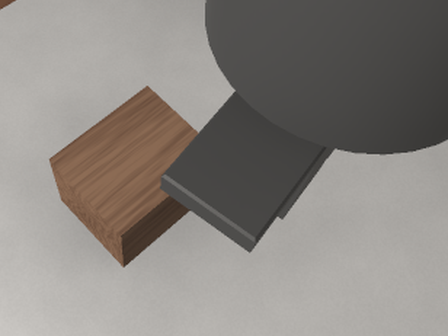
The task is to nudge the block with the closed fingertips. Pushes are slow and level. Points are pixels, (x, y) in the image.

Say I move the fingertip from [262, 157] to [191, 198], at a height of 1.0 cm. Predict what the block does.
It slides, and turns clockwise by about 20° (seen from above).
